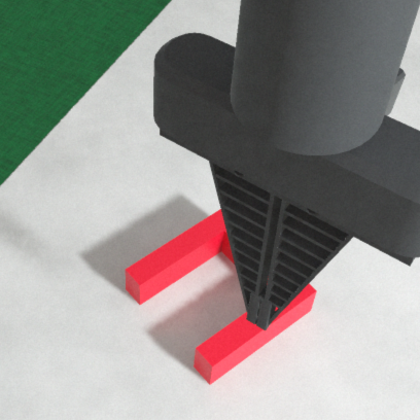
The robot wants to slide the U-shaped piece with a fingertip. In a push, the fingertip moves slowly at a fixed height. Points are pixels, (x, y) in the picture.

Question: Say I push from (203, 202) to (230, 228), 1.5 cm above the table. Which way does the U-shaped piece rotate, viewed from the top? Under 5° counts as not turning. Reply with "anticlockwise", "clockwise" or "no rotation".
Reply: clockwise
